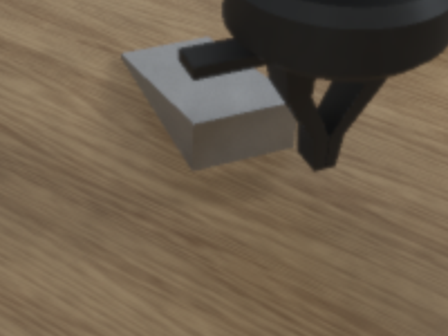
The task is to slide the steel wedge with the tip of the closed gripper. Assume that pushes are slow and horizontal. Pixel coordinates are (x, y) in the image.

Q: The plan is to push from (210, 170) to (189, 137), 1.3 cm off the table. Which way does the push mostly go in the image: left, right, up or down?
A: up

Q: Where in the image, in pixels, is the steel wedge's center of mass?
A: (212, 99)

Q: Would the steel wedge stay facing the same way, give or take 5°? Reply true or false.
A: false
